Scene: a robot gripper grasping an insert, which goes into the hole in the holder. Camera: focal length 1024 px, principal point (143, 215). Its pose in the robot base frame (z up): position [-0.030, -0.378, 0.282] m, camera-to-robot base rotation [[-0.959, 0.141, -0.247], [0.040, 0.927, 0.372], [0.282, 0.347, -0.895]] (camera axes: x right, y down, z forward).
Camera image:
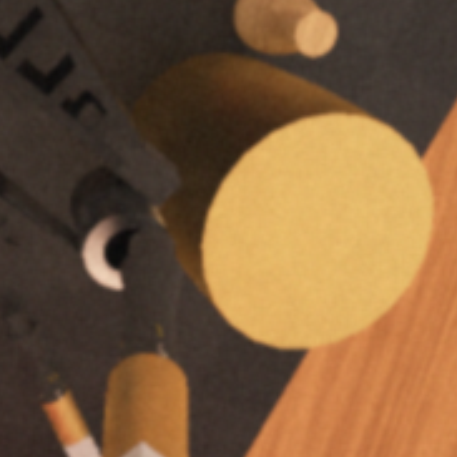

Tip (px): (152, 247)
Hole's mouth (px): (128, 251)
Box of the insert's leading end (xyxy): [130, 228, 174, 266]
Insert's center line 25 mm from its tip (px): (149, 317)
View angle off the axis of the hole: 31°
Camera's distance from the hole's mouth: 20.8 cm
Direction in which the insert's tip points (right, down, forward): [0.03, -0.47, 0.88]
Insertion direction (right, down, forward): [-0.19, -0.45, 0.87]
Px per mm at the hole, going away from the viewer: 4.2
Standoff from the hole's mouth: 1.1 mm
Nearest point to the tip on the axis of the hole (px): (128, 253)
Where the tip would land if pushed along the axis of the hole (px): (151, 245)
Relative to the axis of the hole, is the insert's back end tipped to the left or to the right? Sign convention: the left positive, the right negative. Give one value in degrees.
12
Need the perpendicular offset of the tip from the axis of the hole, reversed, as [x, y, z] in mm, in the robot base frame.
[4.8, 0.7, -0.5]
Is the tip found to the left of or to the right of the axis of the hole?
Right
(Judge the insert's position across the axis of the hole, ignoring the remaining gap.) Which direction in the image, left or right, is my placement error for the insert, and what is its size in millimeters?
Right, 4.8 mm
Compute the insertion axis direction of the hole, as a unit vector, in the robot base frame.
[-0.10, -0.10, -0.99]
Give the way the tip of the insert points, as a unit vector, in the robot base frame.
[-0.31, -0.11, -0.94]
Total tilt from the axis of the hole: 13°
